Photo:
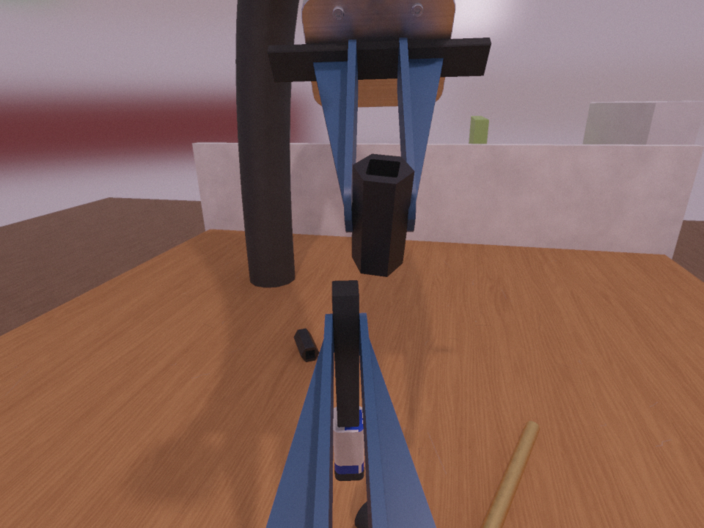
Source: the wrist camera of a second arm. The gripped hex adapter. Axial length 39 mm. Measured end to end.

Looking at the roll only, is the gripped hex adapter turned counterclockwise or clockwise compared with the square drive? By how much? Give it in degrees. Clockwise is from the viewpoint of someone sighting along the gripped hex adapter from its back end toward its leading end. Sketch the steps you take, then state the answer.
Across its leading end, its midline runs from (353,257) to (401,263)
Matched to the square drive, that would run from (352,260) to (401,260)
So it's rolled about 12° clockwise
=> clockwise, 12°

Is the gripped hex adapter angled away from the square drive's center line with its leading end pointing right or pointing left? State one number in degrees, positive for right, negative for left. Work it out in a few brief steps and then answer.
Leading end at (376,260)
30 mm back along its center line: (381,193)
If it were straight, that would be at (378,184)
The difference has a component of 2.1 px right
At about 3.0 px/mm, that's 2.1 / 3.0 = 0.7 mm
Its back end leans asin(0.7 / 30) = 1° that way, so its leading end points left
=> -1

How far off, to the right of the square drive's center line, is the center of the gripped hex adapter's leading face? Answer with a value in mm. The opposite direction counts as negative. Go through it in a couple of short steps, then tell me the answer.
Leading end at (376,260), square drive at (345,287)
Gap along the axis ≈ 2.9 mm
Pushed straight on, it lands at (376,267)
Its miss has a component of 31.4 px right
Scale that way ≈ 2.72 px/mm
Offset = 31.4 / 2.72 = 11.5 mm
=> 11.5

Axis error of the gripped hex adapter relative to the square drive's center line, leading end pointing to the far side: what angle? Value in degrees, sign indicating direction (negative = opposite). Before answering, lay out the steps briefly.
Leading end at (376,260)
30 mm back along its center line: (381,193)
If it were straight, that would be at (378,184)
The difference has a component of 6.6 px to the near side
At about 1.11 px/mm, that's 6.6 / 1.11 = 5.9 mm
Its back end leans asin(5.9 / 30) = 11° that way, so its leading end points to the far side
=> 11

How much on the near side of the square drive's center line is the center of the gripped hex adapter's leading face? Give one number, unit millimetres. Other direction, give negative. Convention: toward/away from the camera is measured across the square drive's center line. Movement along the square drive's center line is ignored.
-14.0

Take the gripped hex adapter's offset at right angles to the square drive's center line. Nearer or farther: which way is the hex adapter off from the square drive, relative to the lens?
Farther

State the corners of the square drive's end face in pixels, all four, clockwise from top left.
(331,280), (358,280), (359,295), (331,296)

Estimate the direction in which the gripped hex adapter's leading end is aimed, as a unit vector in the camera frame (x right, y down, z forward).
[-0.01, 0.73, 0.68]
